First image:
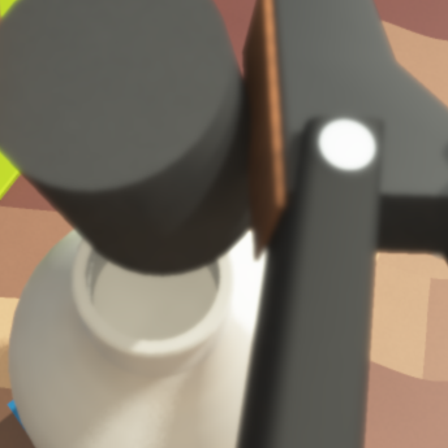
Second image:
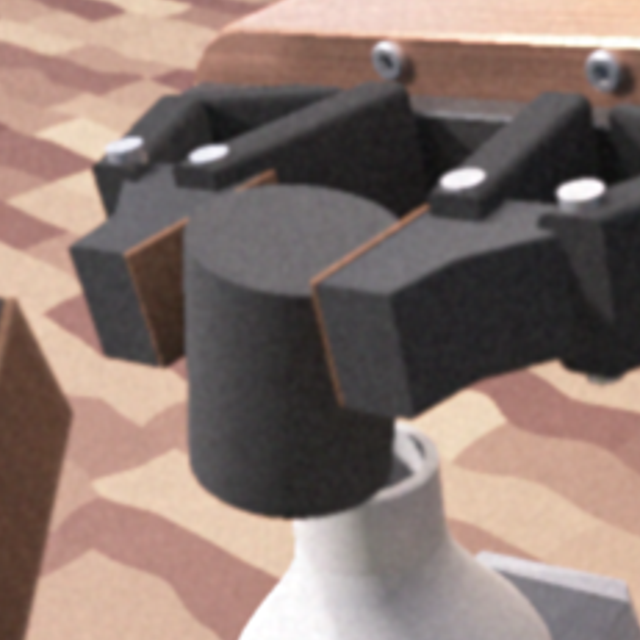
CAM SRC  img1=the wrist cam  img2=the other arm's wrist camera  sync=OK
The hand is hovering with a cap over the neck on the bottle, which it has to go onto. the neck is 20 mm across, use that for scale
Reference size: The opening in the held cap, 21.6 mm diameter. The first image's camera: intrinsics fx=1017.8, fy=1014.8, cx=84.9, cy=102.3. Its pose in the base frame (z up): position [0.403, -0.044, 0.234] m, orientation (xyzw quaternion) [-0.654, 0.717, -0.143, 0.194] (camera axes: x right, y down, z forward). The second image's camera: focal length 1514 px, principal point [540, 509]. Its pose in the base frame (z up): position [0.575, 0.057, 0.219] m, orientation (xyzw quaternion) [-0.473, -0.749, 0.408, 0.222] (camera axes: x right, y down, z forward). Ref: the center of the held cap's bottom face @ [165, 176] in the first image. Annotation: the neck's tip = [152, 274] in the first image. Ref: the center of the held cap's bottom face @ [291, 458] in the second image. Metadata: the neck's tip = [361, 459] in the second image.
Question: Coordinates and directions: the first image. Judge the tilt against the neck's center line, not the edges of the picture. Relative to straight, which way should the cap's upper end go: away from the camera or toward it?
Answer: Its upper end should go away from the camera.

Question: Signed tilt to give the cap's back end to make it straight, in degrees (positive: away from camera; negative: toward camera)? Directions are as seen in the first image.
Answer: +2°

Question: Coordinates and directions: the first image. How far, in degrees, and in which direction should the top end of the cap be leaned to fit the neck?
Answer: 11° to the right

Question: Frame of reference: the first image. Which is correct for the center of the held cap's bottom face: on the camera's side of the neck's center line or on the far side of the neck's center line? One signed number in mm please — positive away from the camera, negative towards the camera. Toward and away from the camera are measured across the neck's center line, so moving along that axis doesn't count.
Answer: 10.4

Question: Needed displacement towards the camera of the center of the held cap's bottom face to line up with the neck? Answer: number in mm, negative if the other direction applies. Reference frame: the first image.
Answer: 10.4

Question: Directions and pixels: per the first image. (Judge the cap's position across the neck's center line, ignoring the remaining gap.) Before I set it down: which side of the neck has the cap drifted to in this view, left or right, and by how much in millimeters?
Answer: Right, 2.5 millimeters
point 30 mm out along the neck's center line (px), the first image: [142, 177]
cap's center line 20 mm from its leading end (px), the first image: [126, 111]
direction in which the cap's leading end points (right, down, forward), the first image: [0.27, 0.41, 0.87]
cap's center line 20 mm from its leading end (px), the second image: [296, 318]
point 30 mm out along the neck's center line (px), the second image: [331, 245]
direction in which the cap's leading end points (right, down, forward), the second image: [-0.13, 0.78, 0.61]
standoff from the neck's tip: 5.6 mm
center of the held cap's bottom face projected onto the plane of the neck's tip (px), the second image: [298, 495]
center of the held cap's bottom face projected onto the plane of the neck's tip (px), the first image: [166, 194]

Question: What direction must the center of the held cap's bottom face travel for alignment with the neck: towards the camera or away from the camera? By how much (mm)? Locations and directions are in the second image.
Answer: 6.3 mm away

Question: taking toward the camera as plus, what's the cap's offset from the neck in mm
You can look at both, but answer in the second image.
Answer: +6.3 mm
